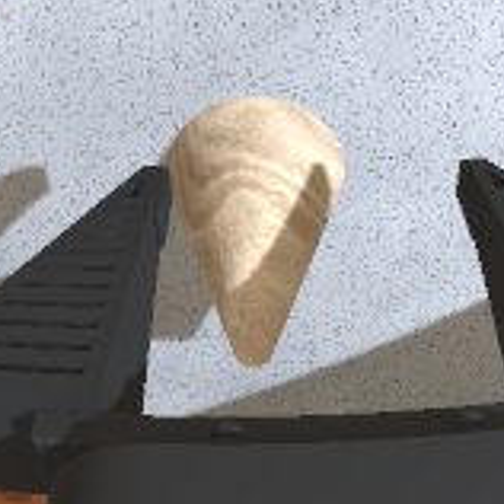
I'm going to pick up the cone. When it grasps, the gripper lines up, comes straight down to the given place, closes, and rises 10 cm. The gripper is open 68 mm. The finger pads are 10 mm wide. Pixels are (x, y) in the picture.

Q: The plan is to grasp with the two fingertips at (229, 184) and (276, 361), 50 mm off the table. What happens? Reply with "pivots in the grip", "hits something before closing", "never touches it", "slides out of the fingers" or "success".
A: success
